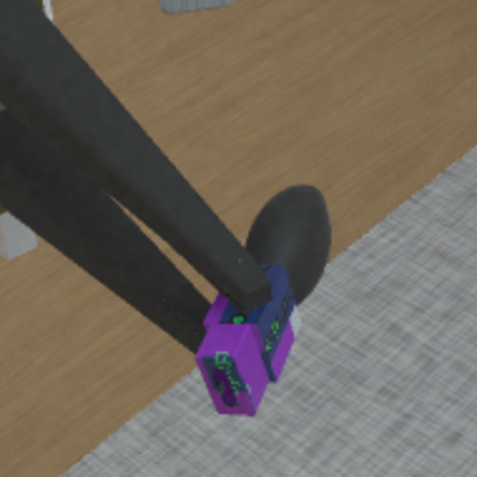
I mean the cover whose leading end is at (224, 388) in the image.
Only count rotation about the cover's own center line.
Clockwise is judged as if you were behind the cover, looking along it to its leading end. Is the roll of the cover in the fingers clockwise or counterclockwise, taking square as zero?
Clockwise
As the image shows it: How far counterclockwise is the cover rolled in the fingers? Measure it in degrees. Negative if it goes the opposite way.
16
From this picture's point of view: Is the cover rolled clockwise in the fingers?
No
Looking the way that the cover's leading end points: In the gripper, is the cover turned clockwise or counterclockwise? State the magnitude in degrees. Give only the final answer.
Clockwise, 16°
